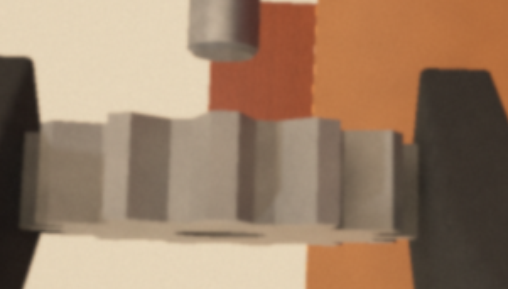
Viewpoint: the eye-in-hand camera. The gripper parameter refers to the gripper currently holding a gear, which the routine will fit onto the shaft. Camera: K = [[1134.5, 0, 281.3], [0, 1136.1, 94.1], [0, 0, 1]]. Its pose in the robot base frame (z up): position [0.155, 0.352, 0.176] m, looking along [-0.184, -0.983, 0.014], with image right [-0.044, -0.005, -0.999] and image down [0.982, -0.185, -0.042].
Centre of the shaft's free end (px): (222,55)
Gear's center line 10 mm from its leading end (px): (220,233)
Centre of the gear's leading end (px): (223,143)
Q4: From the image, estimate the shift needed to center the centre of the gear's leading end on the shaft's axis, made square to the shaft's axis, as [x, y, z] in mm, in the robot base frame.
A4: [0.0, 3.9, 0.2]
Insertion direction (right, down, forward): [0.03, -0.98, 0.18]
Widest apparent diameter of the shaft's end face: 61 px
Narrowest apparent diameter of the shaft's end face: 13 px
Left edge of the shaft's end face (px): (192,54)
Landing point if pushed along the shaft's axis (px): (226,63)
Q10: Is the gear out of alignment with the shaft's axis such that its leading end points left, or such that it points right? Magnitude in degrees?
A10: Left, 1°
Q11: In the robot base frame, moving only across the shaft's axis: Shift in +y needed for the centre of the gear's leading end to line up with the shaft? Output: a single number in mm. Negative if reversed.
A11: 3.9
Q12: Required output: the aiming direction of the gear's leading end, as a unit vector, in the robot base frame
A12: [-1.00, 0.00, 0.02]
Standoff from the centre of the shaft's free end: 9.2 mm
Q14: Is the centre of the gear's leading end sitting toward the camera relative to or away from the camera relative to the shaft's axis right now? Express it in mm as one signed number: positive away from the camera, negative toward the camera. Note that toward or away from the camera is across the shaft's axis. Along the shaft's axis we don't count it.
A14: 3.8
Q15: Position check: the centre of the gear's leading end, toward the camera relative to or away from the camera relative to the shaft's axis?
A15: Away
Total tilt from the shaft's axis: 1°
